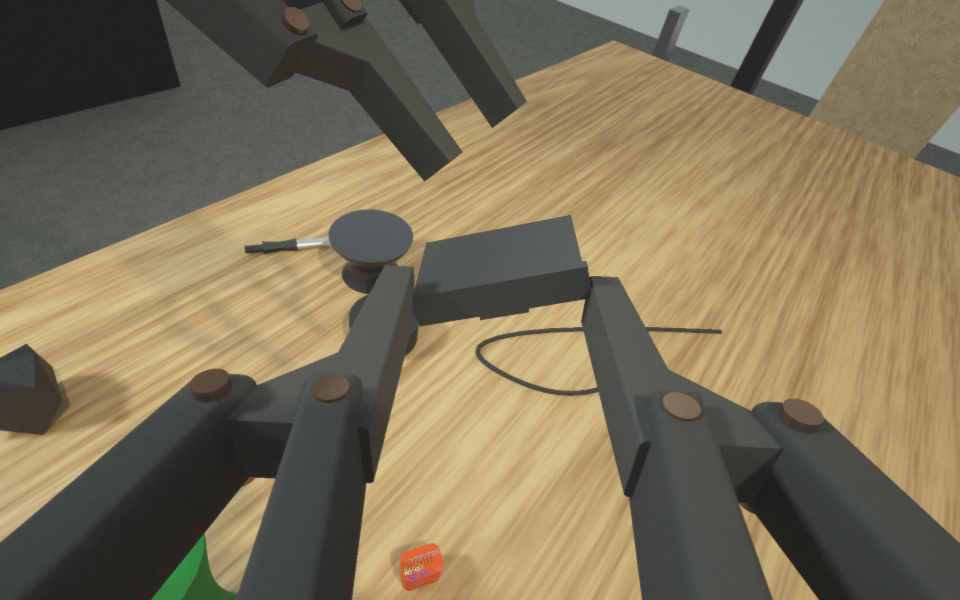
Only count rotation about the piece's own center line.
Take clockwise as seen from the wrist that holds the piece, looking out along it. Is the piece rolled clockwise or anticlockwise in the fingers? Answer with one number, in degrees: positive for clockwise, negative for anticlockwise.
-16

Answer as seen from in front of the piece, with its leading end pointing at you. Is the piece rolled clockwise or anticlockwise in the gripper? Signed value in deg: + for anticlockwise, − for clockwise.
-16

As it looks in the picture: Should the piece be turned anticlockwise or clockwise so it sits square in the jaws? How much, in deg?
clockwise, 16°

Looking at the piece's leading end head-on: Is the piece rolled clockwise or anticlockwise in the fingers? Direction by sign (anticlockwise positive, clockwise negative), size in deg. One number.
-16
